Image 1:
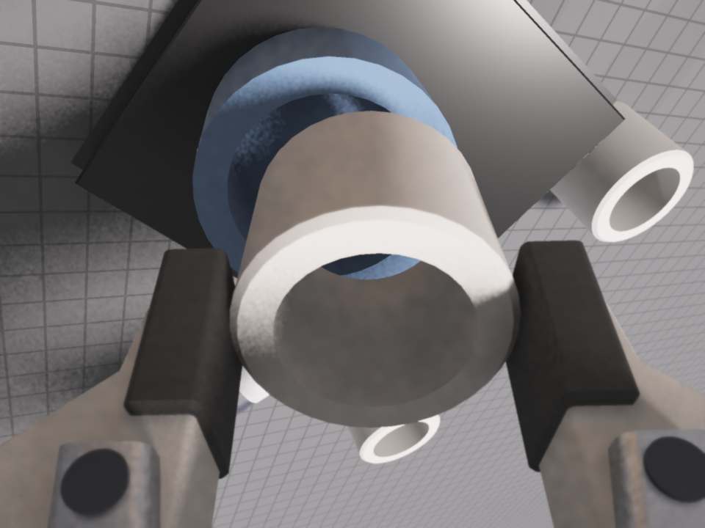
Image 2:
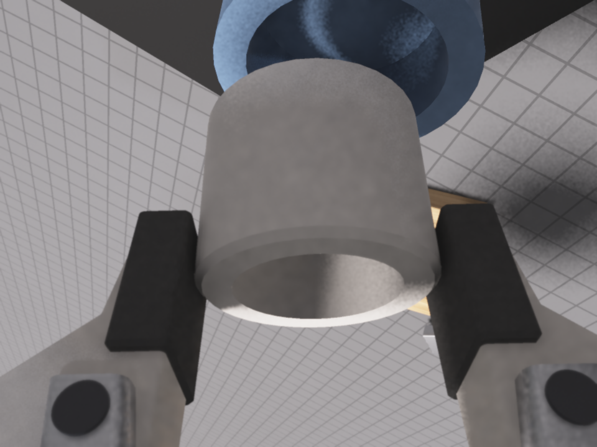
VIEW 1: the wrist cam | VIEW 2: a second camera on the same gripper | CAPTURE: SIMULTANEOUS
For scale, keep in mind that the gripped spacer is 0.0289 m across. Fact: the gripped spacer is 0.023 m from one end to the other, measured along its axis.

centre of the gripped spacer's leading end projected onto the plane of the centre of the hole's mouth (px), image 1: (357, 182)
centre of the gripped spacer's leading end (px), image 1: (367, 217)
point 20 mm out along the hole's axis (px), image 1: (343, 268)
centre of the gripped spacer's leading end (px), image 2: (311, 137)
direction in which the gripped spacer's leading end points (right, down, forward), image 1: [-0.01, -0.58, 0.82]
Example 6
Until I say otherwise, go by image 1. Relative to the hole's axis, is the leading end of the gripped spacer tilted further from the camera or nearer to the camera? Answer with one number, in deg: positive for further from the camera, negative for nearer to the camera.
-1.0
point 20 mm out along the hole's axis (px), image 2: (338, 191)
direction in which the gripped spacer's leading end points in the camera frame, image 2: [-0.02, -0.87, 0.49]
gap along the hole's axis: 11 mm
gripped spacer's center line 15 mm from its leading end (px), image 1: (372, 287)
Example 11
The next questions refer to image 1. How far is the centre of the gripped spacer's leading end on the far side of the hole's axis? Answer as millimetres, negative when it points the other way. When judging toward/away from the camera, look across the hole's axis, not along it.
-1
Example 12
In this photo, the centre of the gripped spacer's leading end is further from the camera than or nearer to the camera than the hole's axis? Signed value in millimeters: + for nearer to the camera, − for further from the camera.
1
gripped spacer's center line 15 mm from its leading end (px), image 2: (315, 230)
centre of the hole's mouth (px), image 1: (329, 193)
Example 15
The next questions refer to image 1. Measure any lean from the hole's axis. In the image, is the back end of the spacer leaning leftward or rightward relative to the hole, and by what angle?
Leftward, 6.2°
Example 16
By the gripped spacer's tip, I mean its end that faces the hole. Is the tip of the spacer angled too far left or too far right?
Too far right
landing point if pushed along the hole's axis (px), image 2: (316, 80)
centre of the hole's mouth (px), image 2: (345, 75)
